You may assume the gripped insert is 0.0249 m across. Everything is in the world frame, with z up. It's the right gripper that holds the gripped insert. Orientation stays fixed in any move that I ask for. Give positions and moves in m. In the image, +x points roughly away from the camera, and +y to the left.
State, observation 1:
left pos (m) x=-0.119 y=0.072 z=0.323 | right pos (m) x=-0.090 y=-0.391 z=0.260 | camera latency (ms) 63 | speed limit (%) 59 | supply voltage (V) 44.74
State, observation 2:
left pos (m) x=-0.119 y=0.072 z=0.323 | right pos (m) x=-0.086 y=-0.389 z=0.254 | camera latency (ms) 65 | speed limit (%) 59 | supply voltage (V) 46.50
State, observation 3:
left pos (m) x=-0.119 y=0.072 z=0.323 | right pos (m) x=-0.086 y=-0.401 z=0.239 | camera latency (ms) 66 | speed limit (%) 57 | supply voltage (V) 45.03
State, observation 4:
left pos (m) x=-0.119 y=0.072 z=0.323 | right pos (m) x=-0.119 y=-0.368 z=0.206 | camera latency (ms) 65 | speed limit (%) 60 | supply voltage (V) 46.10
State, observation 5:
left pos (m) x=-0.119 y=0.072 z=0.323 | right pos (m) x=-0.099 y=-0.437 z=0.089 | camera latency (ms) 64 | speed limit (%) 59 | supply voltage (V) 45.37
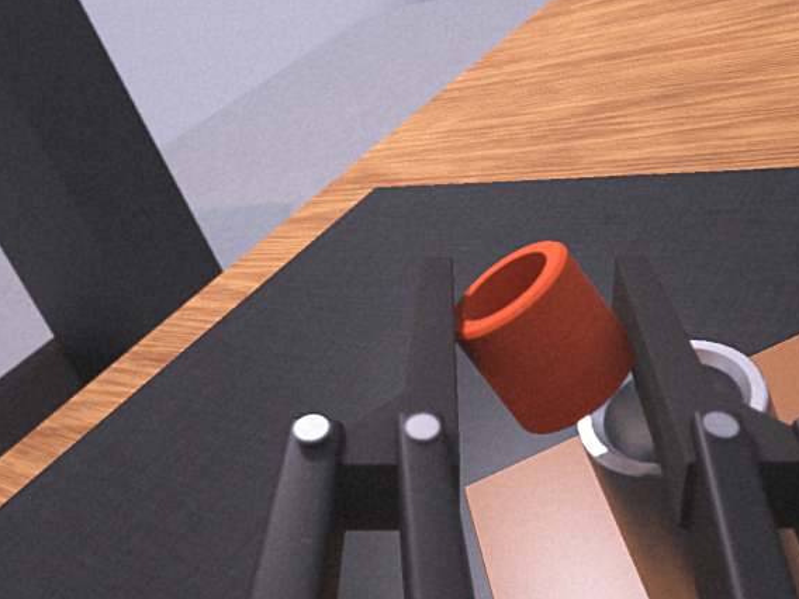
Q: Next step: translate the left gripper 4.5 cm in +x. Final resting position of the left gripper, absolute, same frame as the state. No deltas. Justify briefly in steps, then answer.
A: Now at x=-0.119 y=0.072 z=0.323
Move by x=0.045 y=0.000 z=0.000
x: -0.119 + 0.045 = -0.074
y: 0.072 + 0.000 = 0.072
z: 0.323 + 0.000 = 0.323
So: x=-0.074 y=0.072 z=0.323

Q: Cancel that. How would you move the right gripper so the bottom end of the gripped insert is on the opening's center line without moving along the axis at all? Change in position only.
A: x=0.007 y=-0.014 z=0.000
